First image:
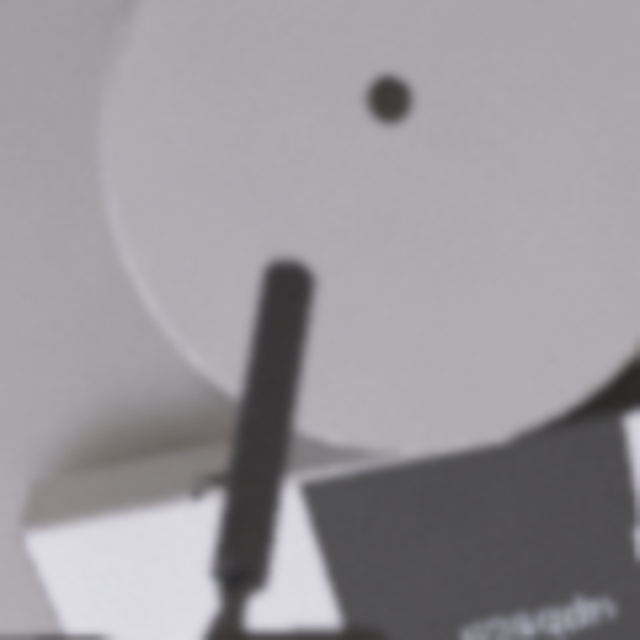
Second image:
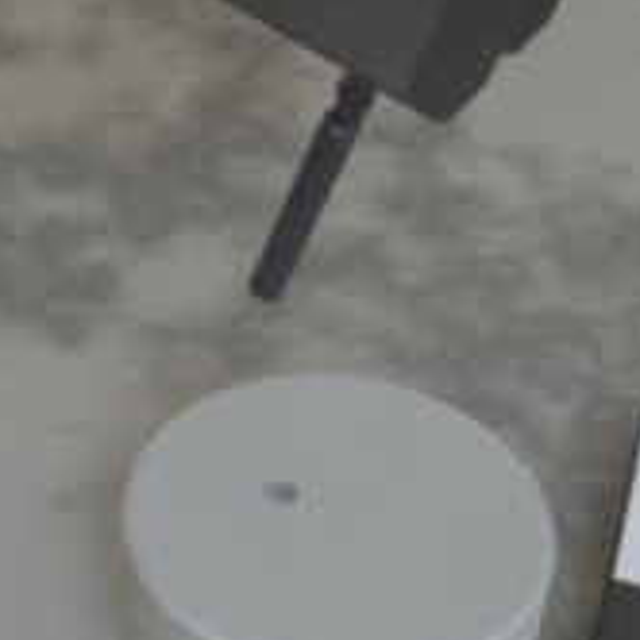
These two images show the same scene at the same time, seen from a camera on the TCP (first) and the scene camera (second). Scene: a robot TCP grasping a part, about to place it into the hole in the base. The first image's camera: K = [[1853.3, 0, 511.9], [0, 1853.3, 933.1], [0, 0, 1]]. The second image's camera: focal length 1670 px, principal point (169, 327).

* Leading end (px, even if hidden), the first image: (290, 275)
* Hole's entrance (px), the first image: (389, 100)
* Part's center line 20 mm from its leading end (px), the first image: (255, 482)
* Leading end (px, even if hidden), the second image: (265, 290)
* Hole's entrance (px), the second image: (281, 492)
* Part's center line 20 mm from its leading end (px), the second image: (317, 175)
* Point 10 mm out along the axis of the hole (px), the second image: (286, 435)
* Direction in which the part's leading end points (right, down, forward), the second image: [-0.23, 0.58, 0.78]
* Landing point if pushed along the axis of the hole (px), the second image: (247, 523)
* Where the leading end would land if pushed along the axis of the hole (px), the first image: (306, 90)
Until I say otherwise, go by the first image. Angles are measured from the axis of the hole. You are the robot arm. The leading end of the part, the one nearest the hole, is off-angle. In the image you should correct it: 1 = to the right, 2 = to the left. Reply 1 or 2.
2
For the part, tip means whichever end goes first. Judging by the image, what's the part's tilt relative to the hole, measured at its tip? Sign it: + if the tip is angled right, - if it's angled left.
4°
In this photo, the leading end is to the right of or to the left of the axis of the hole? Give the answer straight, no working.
Left
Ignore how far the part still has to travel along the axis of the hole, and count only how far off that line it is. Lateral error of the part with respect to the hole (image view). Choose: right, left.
Left
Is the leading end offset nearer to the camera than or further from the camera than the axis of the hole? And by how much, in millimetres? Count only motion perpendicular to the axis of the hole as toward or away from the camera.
0 mm
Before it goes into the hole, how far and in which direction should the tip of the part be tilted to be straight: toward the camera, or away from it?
19° away from the camera
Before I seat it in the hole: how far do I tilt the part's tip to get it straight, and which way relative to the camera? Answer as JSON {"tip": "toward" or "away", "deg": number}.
{"tip": "away", "deg": 19}
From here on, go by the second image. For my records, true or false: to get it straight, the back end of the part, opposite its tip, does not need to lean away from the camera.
False
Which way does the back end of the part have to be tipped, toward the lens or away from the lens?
Away from the lens
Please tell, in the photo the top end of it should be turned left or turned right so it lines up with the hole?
left
